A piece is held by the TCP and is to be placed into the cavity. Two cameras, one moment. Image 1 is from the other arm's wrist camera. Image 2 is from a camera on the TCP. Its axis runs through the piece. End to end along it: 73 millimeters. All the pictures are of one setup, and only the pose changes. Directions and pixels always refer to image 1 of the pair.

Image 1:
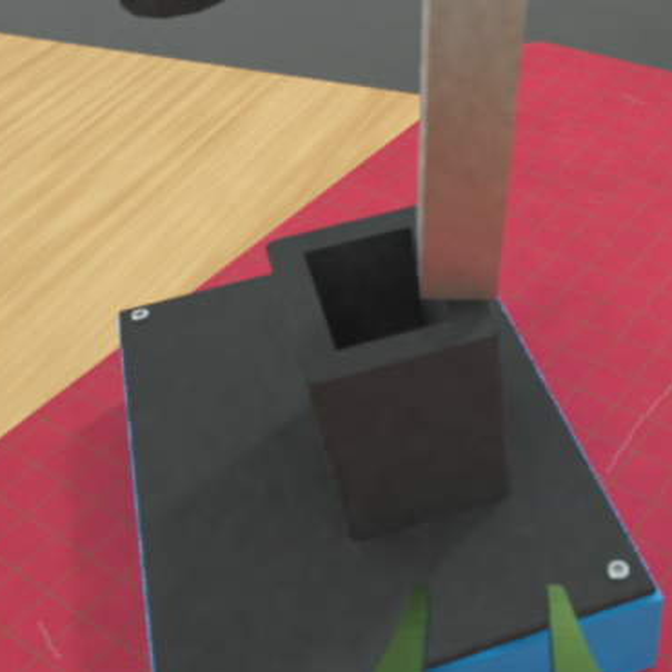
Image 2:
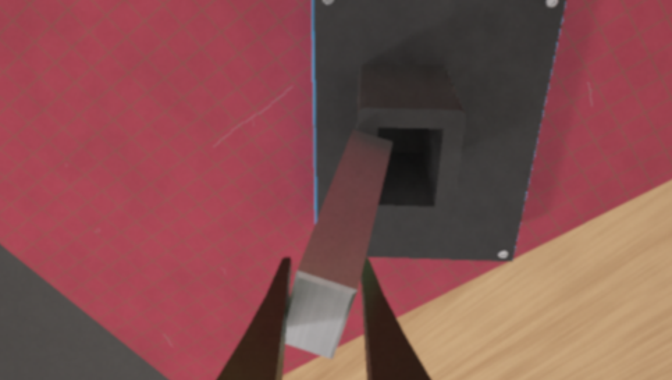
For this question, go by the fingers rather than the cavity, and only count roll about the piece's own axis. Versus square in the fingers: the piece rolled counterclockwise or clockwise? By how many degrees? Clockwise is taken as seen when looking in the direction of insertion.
Clockwise, 14 deg

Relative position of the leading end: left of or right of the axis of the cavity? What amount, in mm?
Right, 14.8 mm

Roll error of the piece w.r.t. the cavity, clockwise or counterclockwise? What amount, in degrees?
Clockwise, 14 deg

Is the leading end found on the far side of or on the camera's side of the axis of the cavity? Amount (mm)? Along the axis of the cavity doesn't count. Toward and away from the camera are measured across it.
Far side, 0.2 mm

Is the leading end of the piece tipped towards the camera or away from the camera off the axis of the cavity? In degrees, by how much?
Towards, 2 deg

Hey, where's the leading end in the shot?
(454, 266)

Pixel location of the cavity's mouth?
(375, 284)

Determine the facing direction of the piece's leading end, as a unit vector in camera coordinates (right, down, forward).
[-0.08, 0.72, 0.69]

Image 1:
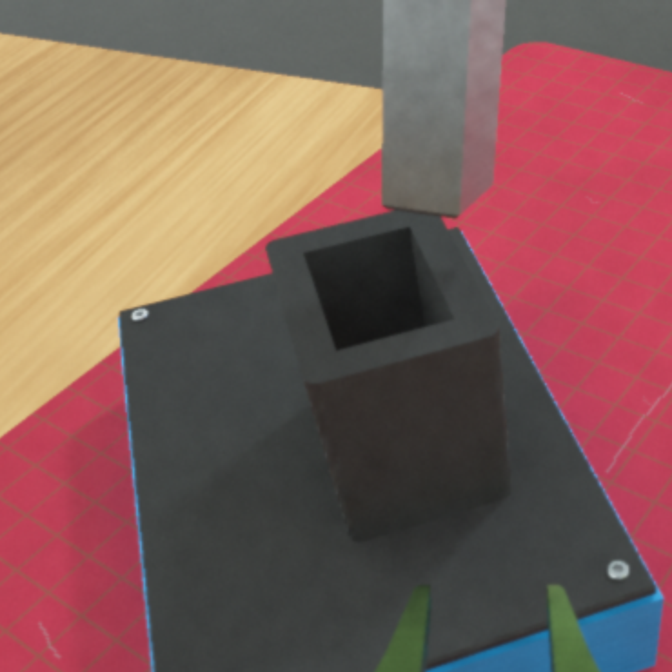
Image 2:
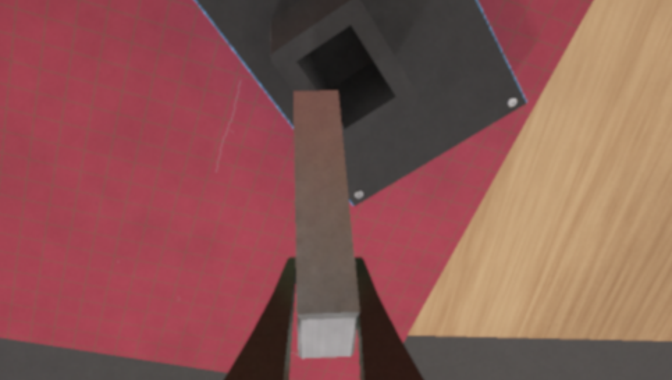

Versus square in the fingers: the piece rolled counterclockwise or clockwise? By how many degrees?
Clockwise, 2 deg

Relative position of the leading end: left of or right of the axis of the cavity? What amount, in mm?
Right, 13.6 mm

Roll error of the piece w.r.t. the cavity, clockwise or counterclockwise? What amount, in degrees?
Clockwise, 33 deg

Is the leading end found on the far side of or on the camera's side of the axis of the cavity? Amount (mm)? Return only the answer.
Far side, 0.8 mm

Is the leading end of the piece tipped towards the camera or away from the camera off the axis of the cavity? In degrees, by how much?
Towards, 18 deg

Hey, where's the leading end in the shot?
(439, 199)

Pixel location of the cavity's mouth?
(375, 284)

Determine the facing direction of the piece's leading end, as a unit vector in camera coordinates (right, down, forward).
[-0.07, 0.88, 0.47]

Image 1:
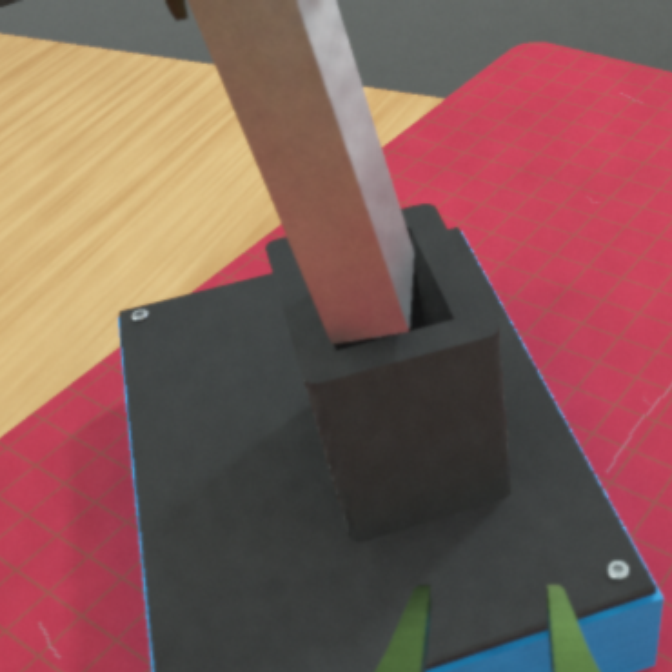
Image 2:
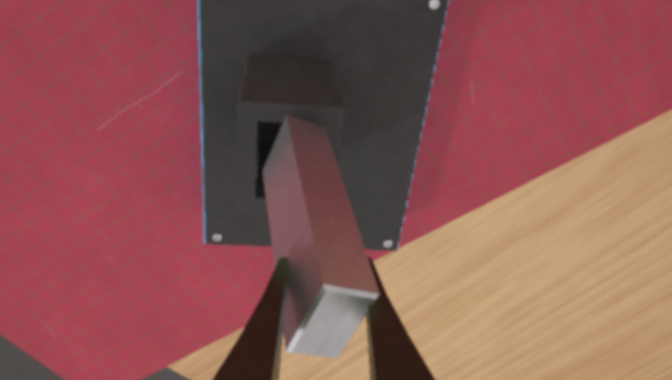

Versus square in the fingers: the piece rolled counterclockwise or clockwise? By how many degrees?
Clockwise, 23 deg

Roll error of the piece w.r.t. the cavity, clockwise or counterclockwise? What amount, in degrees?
Clockwise, 17 deg

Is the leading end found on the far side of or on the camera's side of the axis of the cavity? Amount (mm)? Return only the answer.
Camera's side, 7.2 mm

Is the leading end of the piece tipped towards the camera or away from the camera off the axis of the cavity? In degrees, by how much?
Towards, 2 deg

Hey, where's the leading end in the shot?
(375, 300)

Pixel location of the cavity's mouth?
(375, 284)

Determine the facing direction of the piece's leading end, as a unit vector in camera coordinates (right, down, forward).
[0.19, 0.68, 0.70]

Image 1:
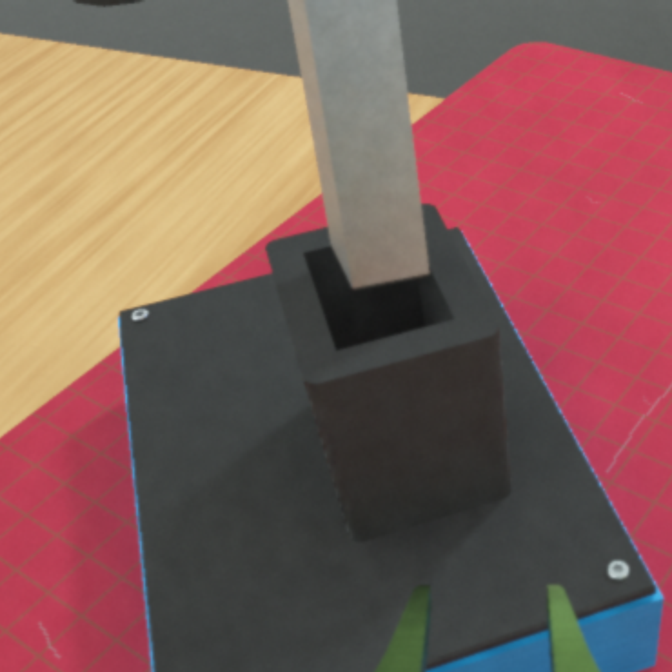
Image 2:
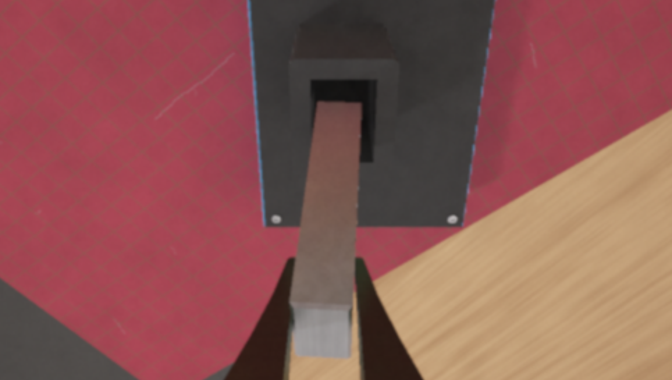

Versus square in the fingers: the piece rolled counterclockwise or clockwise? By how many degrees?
0 deg

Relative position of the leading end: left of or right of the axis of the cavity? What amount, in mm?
Right, 1.3 mm

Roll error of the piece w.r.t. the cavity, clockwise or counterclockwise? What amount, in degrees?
0 deg

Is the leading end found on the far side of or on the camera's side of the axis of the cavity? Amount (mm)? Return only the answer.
Far side, 0.2 mm

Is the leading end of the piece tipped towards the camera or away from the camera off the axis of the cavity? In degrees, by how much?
Towards, 14 deg

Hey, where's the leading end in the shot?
(378, 262)

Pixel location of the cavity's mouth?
(375, 284)

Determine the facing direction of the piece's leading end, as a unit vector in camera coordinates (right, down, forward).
[0.07, 0.84, 0.53]

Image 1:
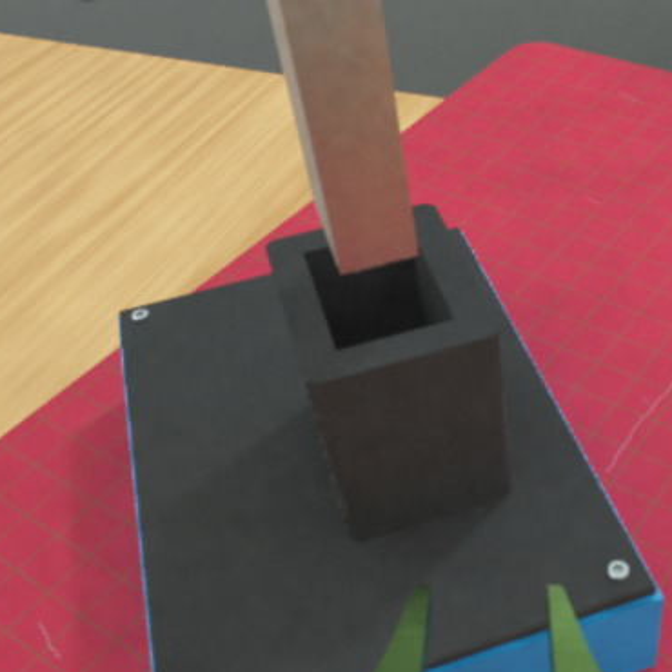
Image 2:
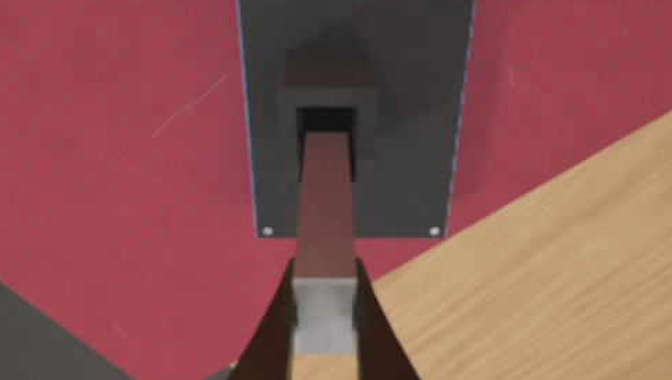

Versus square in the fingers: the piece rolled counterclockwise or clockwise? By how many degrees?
0 deg

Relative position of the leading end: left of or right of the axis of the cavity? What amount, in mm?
0.0 mm

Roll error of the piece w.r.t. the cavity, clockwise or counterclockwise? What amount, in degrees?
0 deg

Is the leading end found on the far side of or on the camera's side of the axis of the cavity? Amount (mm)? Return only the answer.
0.0 mm

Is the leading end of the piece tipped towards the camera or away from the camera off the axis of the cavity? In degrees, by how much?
0 deg

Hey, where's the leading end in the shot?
(365, 232)

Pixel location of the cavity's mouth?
(375, 284)

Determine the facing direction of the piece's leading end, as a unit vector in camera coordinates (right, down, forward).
[0.06, 0.68, 0.73]

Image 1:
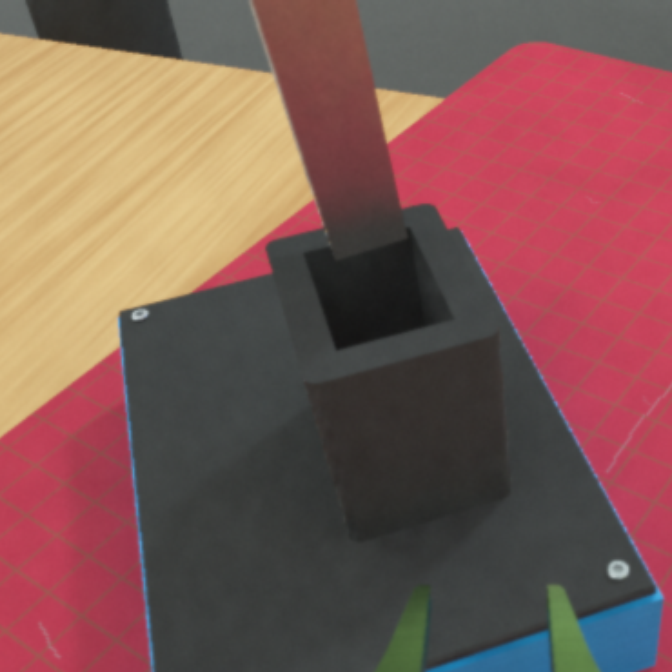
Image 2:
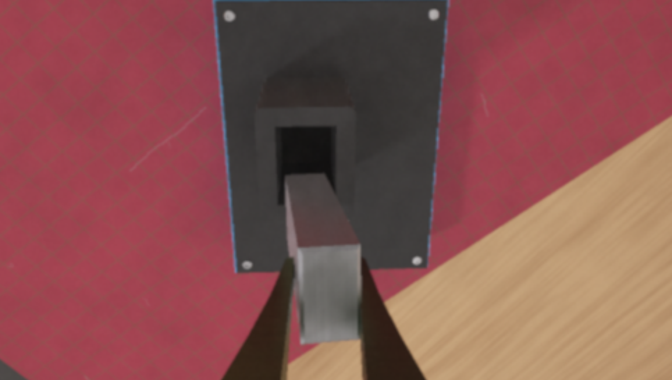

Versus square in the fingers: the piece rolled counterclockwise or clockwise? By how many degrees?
Counterclockwise, 1 deg

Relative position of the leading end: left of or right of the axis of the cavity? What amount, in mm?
Left, 0.8 mm

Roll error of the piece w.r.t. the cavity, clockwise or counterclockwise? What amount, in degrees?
0 deg

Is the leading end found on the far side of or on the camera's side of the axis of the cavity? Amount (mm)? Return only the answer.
Far side, 10.6 mm

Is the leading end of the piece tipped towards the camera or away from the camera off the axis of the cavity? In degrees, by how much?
Away, 11 deg

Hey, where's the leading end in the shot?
(356, 210)

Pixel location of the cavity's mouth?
(375, 284)

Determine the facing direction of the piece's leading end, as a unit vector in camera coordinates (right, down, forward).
[0.07, 0.52, 0.85]
